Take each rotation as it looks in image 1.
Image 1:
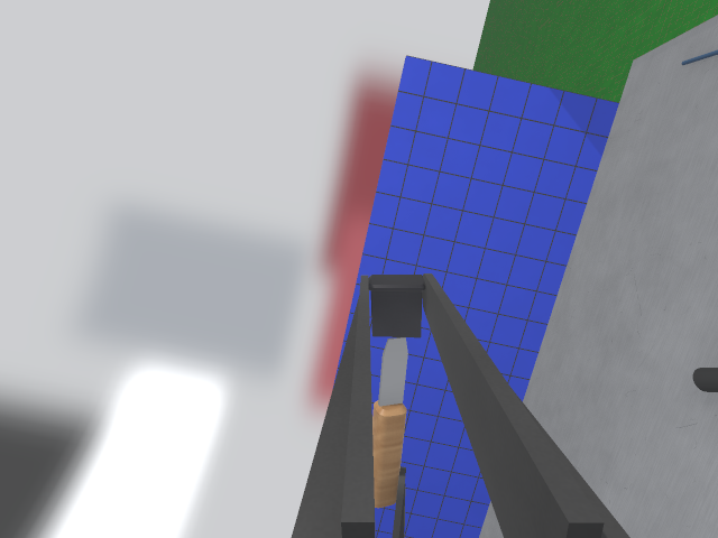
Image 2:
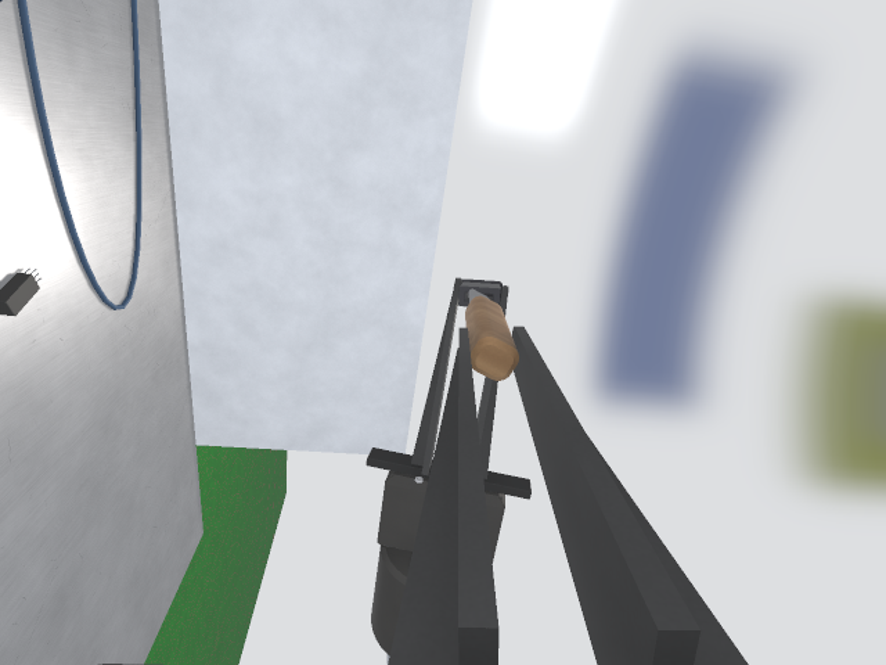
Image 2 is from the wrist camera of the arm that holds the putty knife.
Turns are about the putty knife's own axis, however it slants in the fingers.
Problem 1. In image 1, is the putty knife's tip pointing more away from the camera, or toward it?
toward
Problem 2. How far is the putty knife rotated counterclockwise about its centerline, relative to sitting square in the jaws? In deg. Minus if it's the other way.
30
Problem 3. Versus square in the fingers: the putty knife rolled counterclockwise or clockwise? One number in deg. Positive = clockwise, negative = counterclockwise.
-30
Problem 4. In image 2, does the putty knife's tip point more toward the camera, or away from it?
away
